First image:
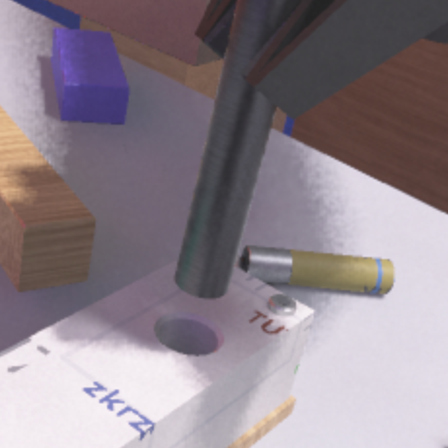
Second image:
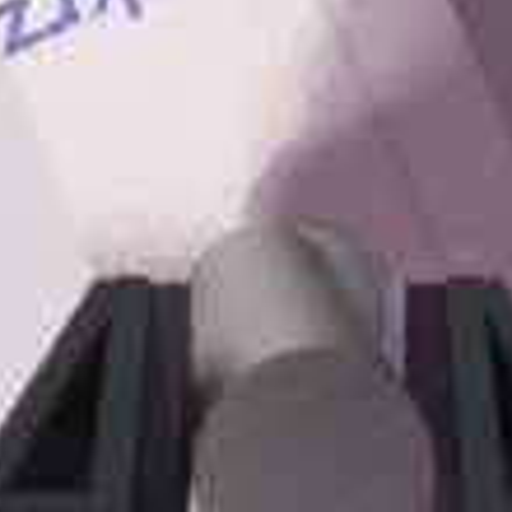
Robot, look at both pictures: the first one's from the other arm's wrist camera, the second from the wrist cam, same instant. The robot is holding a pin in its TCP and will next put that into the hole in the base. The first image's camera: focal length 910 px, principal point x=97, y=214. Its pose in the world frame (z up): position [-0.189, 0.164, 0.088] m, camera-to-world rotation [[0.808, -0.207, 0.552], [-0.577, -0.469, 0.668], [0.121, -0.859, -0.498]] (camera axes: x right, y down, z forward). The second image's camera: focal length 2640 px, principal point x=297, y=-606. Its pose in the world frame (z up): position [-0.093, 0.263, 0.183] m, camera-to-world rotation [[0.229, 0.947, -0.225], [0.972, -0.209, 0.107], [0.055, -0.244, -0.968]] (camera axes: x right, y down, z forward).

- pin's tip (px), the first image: x=201, y=282
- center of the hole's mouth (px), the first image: x=189, y=333
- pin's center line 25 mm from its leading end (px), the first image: x=228, y=172
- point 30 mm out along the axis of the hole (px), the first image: x=215, y=212
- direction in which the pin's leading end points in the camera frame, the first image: [-0.15, 0.86, 0.49]
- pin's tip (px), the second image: x=261, y=305
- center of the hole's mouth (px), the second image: x=304, y=318
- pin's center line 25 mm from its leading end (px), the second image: x=277, y=353
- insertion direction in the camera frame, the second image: [-0.05, 0.24, 0.97]
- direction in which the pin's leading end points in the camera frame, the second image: [-0.05, 0.22, 0.97]
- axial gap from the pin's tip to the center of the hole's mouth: 16.2 mm
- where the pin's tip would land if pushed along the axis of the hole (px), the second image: x=253, y=286
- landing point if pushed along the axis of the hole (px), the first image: x=187, y=346
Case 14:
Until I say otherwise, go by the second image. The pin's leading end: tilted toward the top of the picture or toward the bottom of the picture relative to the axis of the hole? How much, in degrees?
up, 1°
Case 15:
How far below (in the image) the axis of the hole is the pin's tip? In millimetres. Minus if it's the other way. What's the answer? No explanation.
-2.3
